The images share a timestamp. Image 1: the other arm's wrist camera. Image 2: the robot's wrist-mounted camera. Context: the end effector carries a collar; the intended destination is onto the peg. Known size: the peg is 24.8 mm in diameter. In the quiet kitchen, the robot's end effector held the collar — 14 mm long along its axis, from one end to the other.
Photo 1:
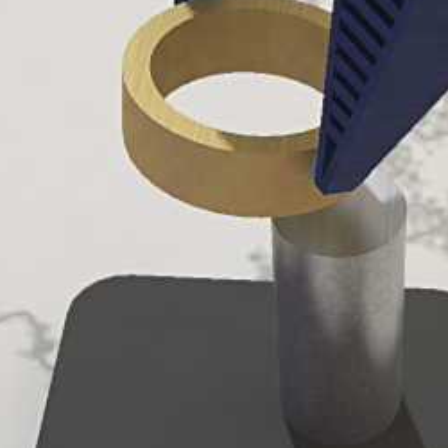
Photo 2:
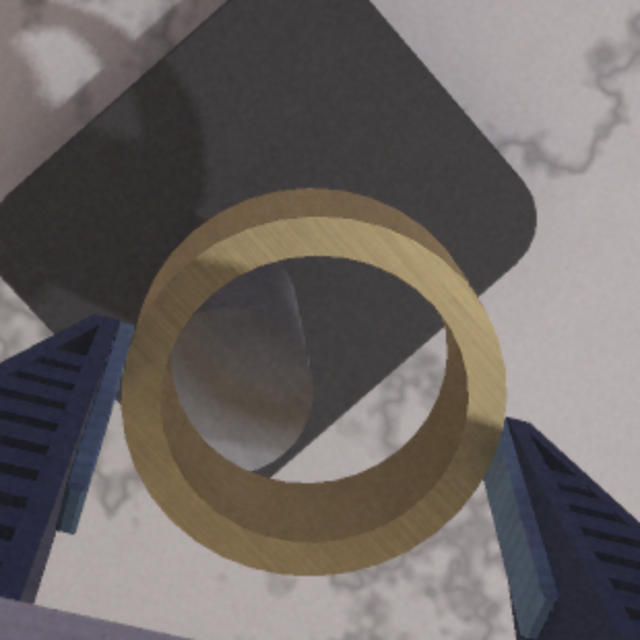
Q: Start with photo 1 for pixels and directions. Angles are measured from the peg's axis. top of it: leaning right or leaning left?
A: right
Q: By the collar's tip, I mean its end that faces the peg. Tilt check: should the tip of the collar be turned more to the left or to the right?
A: right
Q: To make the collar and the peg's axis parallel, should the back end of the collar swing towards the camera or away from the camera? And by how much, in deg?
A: 4° towards
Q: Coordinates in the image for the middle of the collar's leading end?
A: (252,134)
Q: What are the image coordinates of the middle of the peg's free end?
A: (338,207)
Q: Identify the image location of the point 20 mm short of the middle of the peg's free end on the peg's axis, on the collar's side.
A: (338,126)
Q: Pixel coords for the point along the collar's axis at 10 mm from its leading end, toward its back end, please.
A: (255,87)
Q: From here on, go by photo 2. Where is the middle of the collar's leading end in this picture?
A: (309,356)
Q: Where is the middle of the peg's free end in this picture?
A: (227,392)
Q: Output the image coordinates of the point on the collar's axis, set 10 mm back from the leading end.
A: (313,389)
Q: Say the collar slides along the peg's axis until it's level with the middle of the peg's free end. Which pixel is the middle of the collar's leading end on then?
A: (302,322)
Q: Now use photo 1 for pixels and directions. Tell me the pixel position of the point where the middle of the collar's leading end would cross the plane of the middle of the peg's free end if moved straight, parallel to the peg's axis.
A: (256,205)
